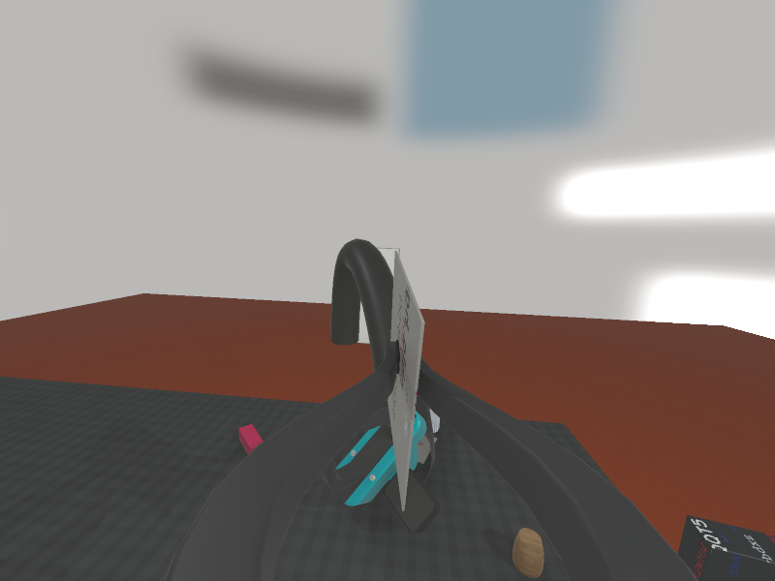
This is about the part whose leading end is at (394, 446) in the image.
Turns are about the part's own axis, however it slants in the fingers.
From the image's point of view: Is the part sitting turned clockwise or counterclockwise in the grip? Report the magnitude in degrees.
counterclockwise, 6.6°
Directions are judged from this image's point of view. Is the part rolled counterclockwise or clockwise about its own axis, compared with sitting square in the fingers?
counterclockwise
